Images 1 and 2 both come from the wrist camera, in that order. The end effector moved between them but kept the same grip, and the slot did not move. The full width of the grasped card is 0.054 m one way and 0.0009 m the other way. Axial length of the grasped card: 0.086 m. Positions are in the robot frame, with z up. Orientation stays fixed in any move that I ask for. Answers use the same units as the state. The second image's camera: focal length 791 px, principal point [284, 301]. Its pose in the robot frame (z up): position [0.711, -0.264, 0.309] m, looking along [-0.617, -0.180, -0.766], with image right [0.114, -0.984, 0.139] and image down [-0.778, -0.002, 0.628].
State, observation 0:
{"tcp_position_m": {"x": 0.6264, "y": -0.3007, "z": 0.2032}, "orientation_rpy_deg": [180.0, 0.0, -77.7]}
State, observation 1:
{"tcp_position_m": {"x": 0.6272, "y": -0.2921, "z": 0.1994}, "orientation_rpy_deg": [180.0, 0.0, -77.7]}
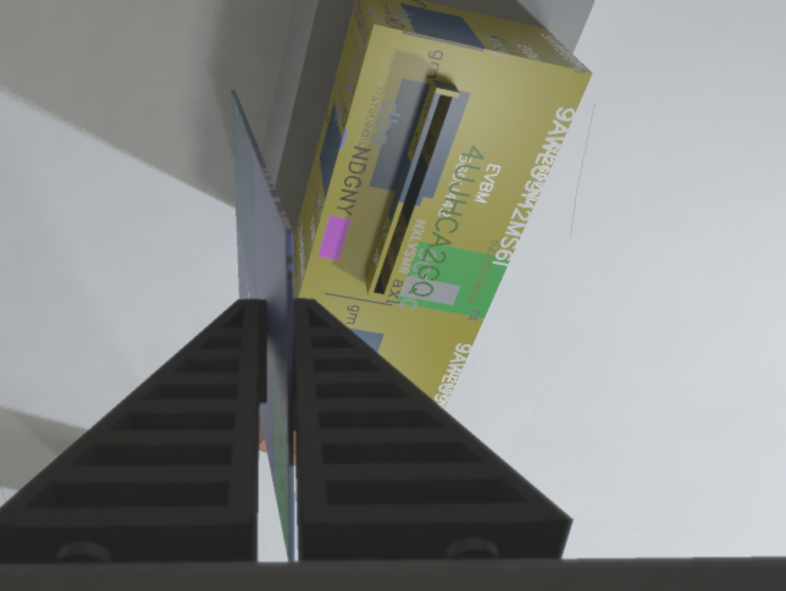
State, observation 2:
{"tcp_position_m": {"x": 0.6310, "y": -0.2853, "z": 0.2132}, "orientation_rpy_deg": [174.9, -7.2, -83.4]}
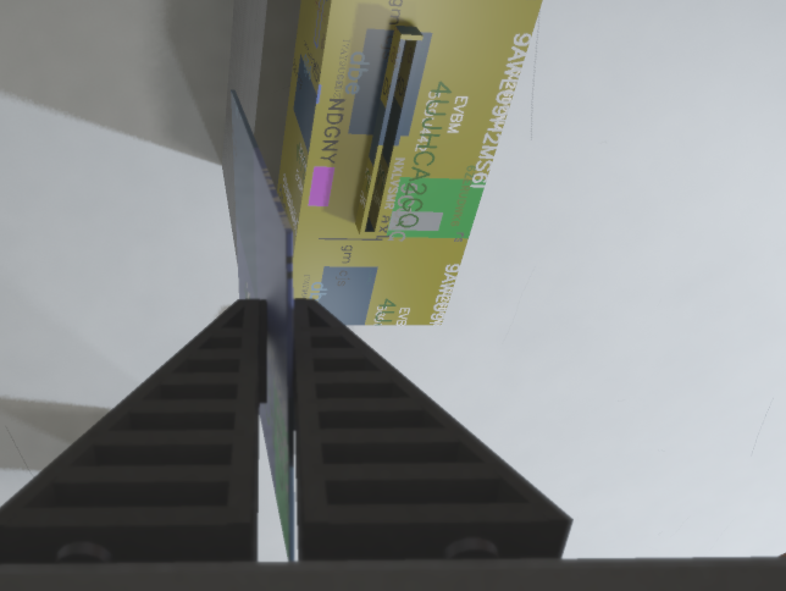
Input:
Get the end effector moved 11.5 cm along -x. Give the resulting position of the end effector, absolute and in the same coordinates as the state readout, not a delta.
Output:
{"x": 0.5160, "y": -0.2853, "z": 0.2132}
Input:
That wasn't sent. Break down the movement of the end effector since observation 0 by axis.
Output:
{"x": 0.0046, "y": 0.0154, "z": 0.0100}
